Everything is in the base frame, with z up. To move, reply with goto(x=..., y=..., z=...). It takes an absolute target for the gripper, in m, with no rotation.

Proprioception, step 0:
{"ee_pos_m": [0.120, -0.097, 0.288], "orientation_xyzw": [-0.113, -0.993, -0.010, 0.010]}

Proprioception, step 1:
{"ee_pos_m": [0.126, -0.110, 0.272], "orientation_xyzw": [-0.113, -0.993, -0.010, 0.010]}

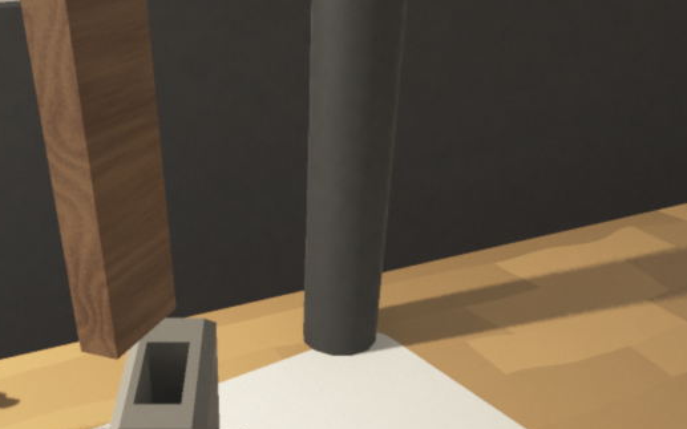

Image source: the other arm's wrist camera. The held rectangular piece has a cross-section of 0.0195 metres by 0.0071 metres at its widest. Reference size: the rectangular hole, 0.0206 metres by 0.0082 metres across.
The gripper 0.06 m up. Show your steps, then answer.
Now at [0.126, -0.110, 0.272]
Move by [0.000, 0.000, 0.060]
x: 0.126 + 0.000 = 0.126
y: -0.110 + 0.000 = -0.110
z: 0.272 + 0.060 = 0.332
Answer: goto(x=0.126, y=-0.110, z=0.332)
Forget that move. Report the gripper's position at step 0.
[0.120, -0.097, 0.288]
